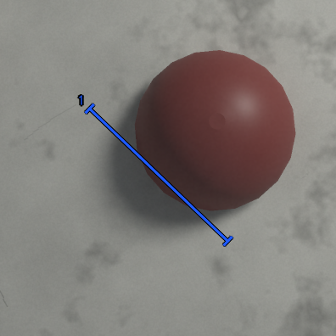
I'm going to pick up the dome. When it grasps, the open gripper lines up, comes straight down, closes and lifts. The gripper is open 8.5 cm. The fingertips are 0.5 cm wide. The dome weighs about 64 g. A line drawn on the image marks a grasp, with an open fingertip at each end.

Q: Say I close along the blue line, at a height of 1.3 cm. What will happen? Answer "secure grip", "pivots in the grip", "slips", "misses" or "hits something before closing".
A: slips
